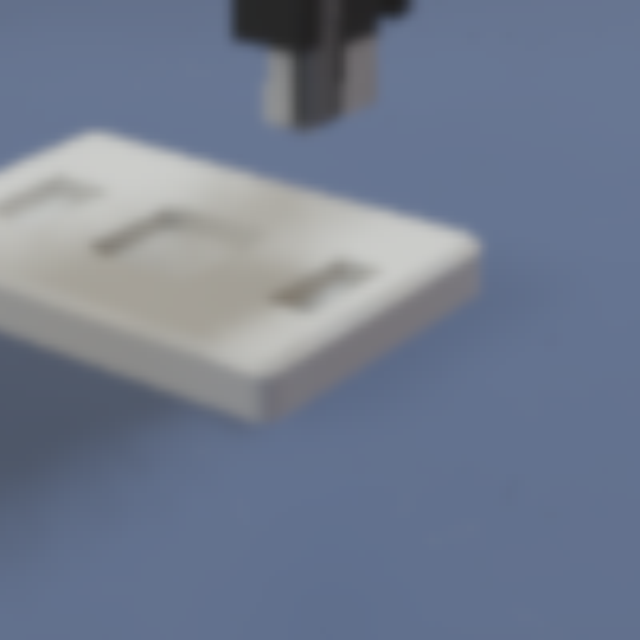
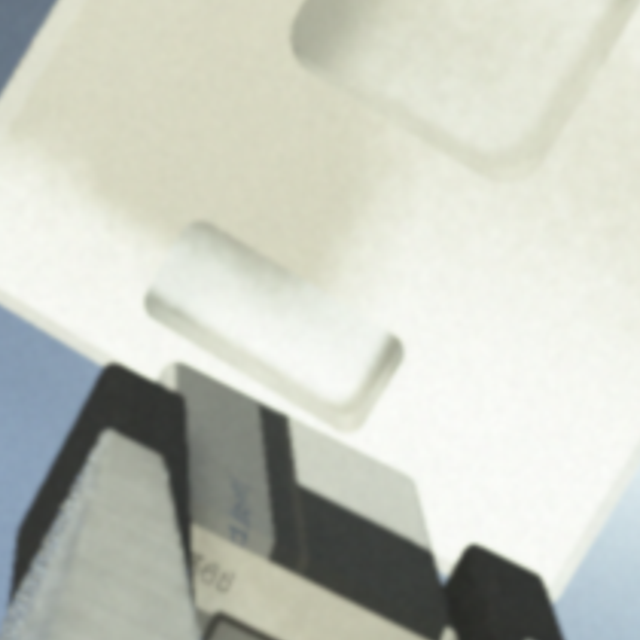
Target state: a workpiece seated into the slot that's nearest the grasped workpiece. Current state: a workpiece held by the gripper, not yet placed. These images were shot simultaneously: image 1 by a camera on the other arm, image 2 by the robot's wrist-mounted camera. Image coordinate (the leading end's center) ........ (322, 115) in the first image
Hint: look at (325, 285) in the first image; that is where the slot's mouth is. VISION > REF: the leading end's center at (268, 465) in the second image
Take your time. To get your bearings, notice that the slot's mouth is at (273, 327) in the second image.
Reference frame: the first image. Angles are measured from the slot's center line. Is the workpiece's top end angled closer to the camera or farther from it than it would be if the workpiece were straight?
It's angled farther from the camera.

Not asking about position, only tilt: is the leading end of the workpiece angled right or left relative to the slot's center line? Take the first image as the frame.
Left

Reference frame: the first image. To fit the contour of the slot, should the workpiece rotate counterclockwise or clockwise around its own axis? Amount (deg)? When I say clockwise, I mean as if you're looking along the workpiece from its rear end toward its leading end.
Clockwise, 3°
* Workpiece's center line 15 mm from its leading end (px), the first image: (325, 19)
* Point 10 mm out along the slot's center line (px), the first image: (324, 226)
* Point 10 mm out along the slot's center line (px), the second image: (273, 371)
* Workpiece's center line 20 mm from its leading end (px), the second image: (285, 608)
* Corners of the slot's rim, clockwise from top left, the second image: (193, 212), (413, 345), (354, 442), (134, 309)
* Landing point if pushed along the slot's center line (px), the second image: (269, 327)
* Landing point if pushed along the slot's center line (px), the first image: (325, 285)
